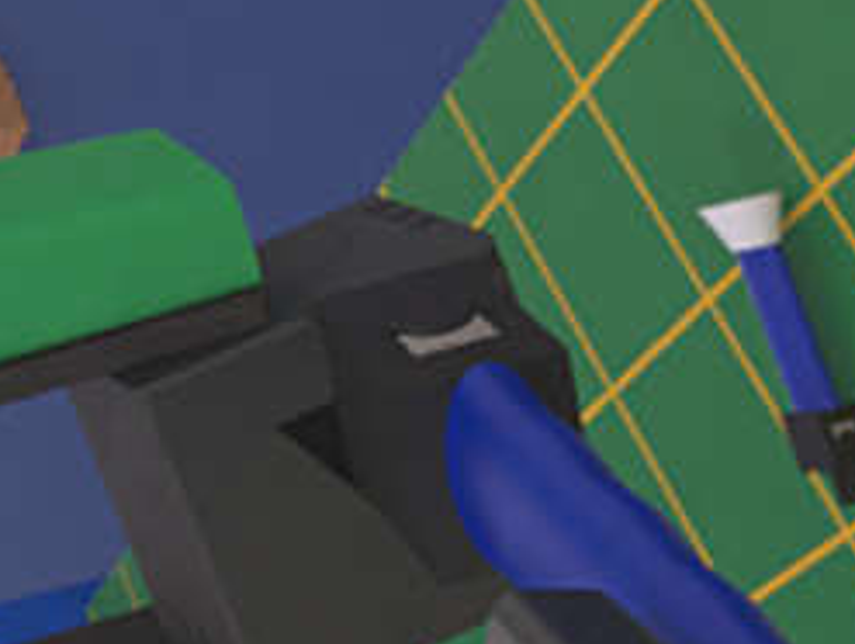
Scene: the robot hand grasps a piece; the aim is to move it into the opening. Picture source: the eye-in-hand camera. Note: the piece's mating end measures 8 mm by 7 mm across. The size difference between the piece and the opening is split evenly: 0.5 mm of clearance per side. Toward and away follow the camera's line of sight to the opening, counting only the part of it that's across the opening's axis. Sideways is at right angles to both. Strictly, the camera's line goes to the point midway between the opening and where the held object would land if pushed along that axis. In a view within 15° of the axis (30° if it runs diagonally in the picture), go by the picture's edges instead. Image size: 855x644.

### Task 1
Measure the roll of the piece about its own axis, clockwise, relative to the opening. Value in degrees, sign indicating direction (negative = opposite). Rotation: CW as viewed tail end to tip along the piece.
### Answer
5
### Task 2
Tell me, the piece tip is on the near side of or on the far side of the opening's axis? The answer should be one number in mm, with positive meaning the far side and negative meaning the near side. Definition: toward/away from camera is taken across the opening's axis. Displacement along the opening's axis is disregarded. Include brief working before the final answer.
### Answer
Tip at (360, 318), opening at (364, 437)
Gap along the axis ≈ 3.6 mm
Pushed straight in, it lands at (333, 306)
Its miss has a component of 85.7 px to the near side
Scale that way ≈ 15.06 px/mm
Offset = 85.7 / 15.06 = 5.7 mm
Answer: -5.7
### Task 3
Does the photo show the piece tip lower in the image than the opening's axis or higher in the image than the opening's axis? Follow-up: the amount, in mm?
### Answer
higher, 6.6 mm
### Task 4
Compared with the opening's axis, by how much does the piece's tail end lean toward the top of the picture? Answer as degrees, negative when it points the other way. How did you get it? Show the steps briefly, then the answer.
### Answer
Tip at (360, 318)
30 mm back along its center line: (603, 574)
If it were straight, that would be at (652, 447)
The difference has a component of 134.7 px toward the bottom of the picture
At about 19.85 px/mm, that's 134.7 / 19.85 = 6.8 mm
Its tail end leans asin(6.8 / 30) = 13° that way, so its tip points toward the top of the picture
Answer: -13
